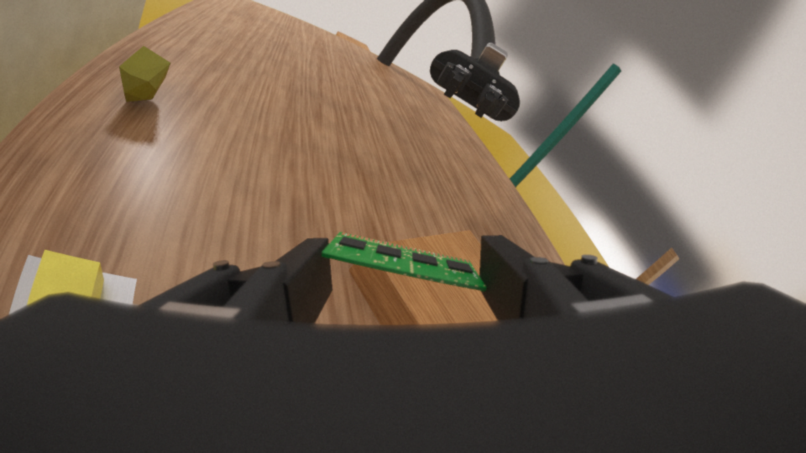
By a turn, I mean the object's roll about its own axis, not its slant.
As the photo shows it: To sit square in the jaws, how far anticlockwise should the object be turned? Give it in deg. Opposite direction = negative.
14

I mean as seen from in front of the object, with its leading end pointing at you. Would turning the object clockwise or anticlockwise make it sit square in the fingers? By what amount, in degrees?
14 degrees clockwise

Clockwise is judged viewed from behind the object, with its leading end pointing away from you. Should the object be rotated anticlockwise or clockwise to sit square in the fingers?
Anticlockwise

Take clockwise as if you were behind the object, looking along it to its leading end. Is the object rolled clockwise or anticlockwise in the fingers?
Clockwise
